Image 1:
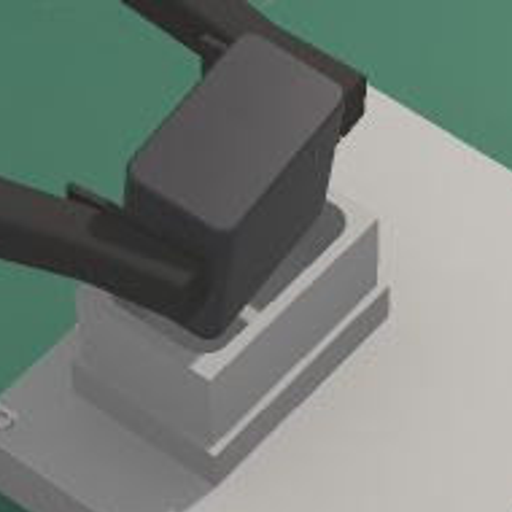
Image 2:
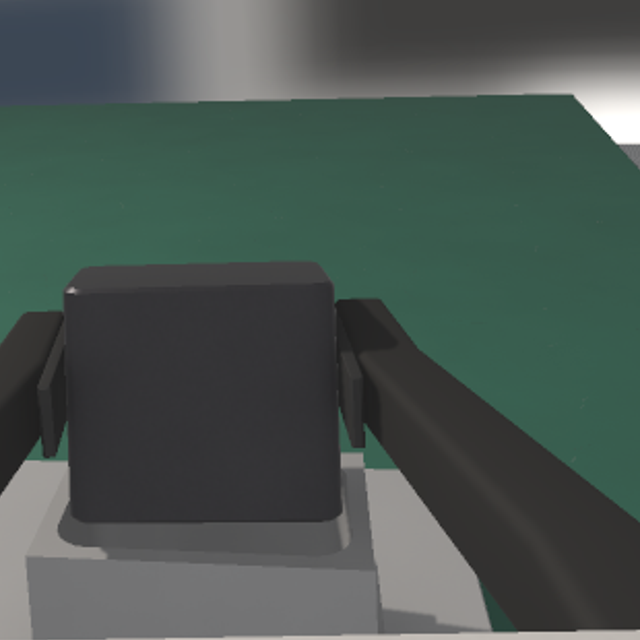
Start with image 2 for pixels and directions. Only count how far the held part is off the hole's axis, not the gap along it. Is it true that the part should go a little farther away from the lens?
Yes

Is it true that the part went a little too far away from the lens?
No

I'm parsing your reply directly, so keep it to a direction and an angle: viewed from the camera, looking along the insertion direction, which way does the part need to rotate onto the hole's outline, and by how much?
clockwise 6°

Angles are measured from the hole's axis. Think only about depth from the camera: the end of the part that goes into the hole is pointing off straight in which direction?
Toward the camera

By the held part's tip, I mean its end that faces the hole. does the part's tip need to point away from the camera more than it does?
yes

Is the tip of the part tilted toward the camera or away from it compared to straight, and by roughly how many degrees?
Toward the camera, 9°
